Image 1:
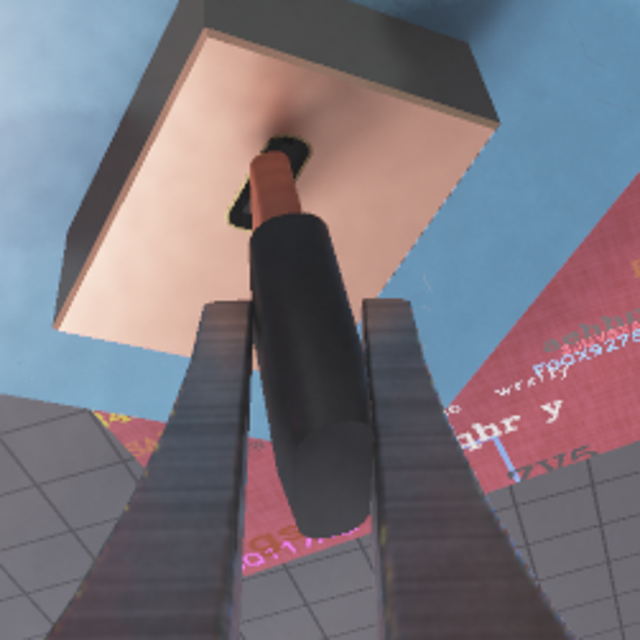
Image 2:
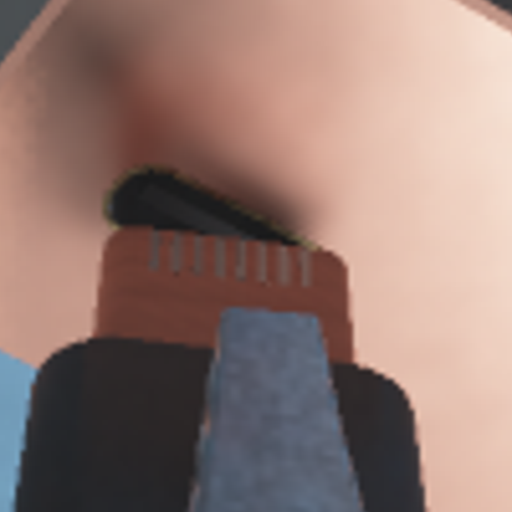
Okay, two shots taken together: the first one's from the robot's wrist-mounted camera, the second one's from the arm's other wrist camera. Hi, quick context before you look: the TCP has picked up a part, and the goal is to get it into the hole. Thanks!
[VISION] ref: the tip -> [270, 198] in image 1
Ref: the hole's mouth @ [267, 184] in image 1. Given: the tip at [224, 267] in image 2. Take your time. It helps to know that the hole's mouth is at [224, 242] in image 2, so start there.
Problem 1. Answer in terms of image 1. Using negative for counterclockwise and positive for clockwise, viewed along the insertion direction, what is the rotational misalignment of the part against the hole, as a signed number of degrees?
-26°

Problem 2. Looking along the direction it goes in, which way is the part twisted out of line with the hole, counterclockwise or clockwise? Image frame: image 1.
It's twisted 26° counterclockwise out of line.

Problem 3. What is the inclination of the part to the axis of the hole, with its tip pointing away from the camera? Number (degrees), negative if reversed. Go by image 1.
1

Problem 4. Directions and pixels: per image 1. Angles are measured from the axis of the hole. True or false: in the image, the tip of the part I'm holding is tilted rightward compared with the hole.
False
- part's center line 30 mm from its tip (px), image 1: [326, 444]
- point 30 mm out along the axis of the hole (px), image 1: [288, 429]
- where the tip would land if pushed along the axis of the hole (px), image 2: [225, 241]
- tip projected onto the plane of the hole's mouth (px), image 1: [269, 184]

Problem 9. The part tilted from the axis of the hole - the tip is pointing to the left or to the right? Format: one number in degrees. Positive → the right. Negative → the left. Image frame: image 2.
0
